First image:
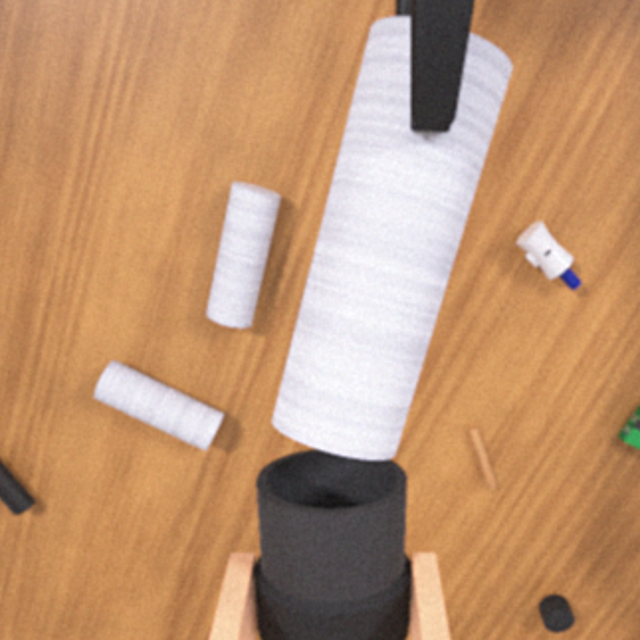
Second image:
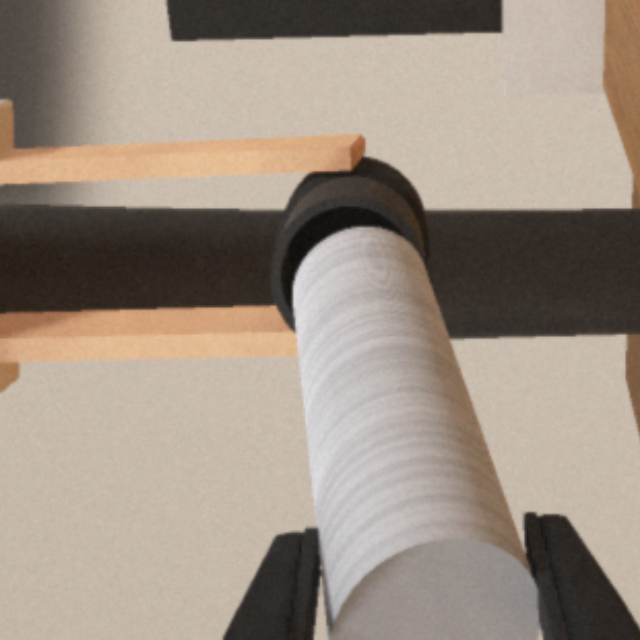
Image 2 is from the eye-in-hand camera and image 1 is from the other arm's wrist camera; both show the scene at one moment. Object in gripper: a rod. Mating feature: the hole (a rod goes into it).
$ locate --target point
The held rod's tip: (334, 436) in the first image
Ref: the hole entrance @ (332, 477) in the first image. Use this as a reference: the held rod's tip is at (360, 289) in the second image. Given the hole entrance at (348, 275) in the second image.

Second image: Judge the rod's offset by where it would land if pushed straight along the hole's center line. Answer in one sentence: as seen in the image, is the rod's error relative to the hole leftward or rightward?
Its error is rightward.
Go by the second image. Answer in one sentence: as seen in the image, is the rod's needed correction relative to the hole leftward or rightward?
Its needed correction is leftward.
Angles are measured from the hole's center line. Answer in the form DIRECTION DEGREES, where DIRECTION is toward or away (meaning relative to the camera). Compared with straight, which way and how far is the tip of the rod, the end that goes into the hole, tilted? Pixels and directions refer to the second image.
toward 14
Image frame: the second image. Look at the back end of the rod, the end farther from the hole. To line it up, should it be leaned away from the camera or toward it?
Toward it
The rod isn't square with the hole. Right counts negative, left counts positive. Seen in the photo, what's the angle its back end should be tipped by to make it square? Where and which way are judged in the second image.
11°
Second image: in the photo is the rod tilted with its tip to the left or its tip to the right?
left
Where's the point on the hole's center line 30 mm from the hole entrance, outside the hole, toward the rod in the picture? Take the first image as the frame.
(329, 322)
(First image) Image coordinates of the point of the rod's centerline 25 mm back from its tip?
(369, 307)
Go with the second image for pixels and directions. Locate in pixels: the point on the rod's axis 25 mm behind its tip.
(381, 380)
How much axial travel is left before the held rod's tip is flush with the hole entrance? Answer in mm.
8 mm
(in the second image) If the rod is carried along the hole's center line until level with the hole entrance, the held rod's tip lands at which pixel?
(361, 276)
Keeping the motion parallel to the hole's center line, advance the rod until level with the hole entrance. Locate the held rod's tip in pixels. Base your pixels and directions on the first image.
(334, 472)
